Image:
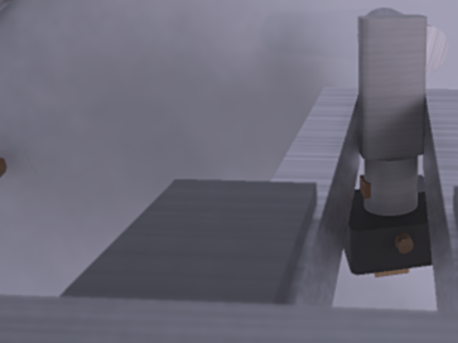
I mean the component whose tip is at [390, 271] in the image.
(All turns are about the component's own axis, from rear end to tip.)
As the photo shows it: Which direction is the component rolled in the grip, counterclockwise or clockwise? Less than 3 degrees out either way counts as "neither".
Counterclockwise

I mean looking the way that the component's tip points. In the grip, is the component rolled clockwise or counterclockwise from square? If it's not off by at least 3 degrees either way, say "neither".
Counterclockwise

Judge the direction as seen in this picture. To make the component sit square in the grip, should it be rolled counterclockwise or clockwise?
Clockwise
